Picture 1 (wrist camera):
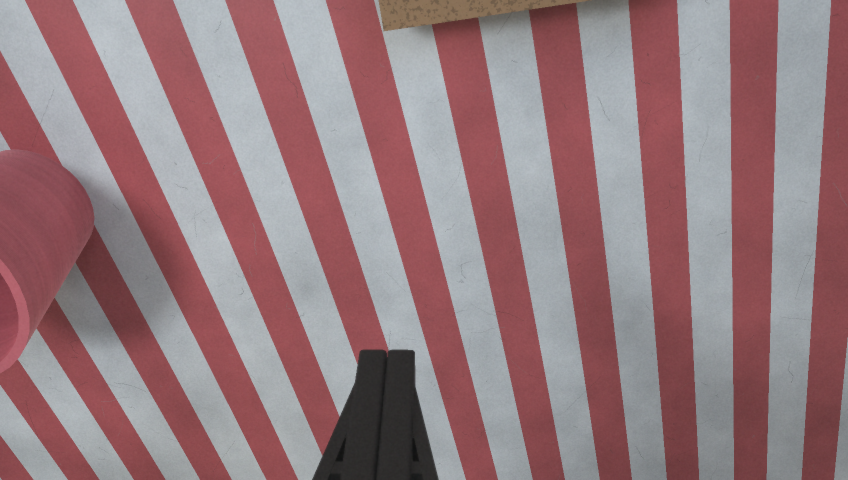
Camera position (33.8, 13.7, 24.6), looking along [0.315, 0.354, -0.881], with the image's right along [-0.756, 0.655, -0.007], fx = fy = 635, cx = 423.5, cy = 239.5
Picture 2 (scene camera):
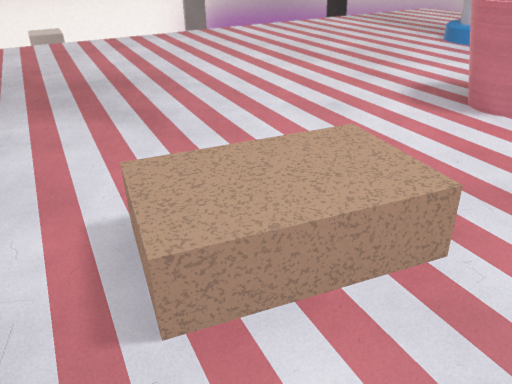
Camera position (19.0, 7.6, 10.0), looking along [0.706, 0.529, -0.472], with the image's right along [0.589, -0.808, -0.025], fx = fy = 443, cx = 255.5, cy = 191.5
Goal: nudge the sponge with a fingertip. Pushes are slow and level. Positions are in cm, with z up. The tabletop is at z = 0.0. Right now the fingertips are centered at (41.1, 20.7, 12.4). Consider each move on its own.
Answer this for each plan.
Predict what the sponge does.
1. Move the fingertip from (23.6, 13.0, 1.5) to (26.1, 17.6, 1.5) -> It slides, and turns clockwise by about 20° (seen from above).
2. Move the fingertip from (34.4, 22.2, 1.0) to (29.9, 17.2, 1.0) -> It slides, and turns counterclockwise by about 20° (seen from above).
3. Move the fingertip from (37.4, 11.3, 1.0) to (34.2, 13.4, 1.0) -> It slides along with almost no turn.
